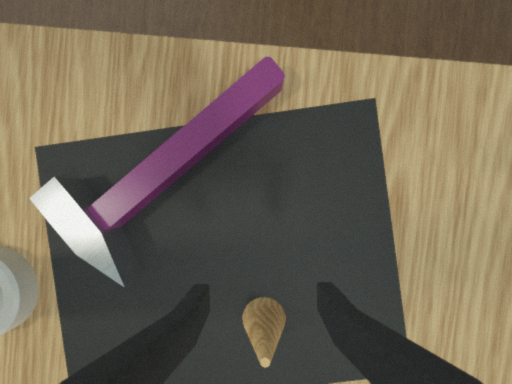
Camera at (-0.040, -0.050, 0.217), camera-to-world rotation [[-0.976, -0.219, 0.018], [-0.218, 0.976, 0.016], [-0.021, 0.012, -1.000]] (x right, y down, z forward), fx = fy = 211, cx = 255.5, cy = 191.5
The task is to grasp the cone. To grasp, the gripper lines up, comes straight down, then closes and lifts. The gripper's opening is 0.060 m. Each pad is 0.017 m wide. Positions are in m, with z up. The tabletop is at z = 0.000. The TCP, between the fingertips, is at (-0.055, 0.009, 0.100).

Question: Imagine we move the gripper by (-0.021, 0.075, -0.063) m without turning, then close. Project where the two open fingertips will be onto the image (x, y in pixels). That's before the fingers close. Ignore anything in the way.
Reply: (231, 350) and (301, 349)

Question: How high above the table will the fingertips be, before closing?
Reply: 0.037 m

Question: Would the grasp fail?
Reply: No.
